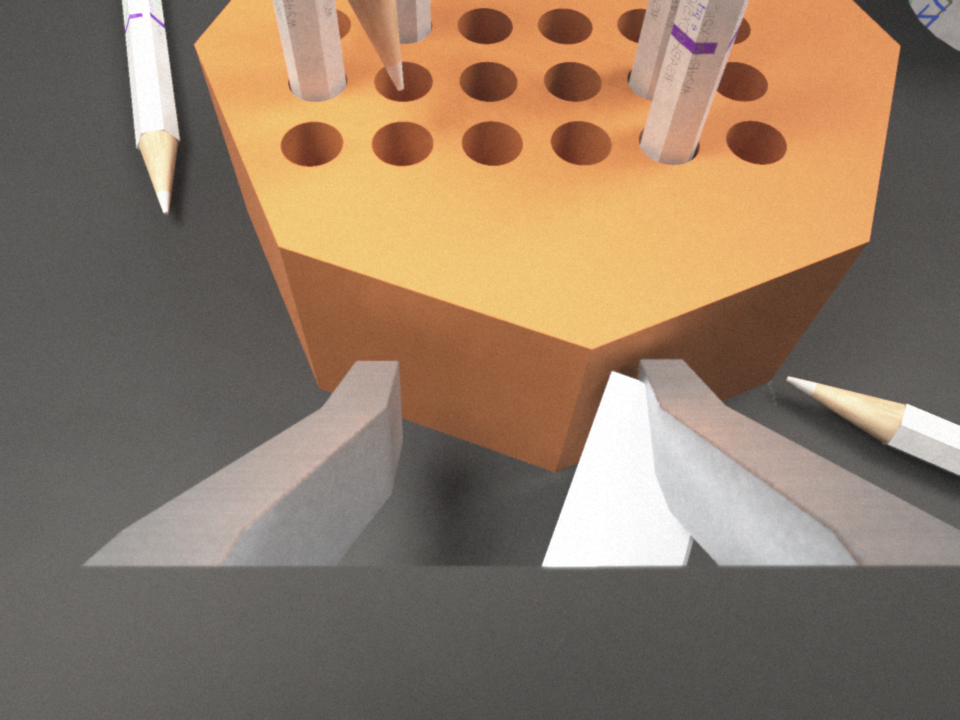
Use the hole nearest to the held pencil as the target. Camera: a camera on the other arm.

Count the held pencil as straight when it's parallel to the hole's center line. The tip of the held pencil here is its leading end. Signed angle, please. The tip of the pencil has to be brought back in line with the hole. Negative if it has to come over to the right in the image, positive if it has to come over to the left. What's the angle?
11°
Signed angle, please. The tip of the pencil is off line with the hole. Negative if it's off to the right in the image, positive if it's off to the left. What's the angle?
-11°
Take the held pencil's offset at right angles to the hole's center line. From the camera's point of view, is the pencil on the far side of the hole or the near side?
The far side
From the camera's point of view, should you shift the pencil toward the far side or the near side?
The near side
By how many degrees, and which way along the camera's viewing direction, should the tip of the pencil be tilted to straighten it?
3° away from the camera
